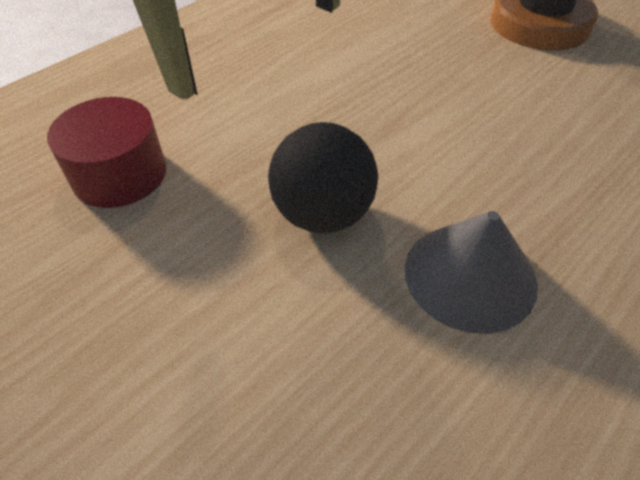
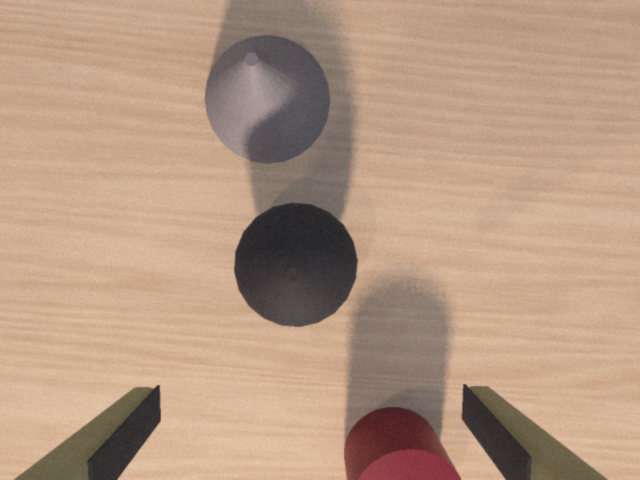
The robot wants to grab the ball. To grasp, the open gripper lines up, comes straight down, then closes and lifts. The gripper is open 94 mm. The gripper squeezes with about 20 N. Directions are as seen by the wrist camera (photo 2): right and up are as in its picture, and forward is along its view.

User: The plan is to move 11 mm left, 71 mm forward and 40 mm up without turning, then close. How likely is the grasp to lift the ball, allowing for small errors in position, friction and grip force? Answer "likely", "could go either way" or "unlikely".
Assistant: likely

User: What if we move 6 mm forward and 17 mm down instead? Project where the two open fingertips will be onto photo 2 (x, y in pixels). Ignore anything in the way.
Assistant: (171, 444) and (454, 442)

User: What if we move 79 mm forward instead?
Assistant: (229, 332) and (401, 332)
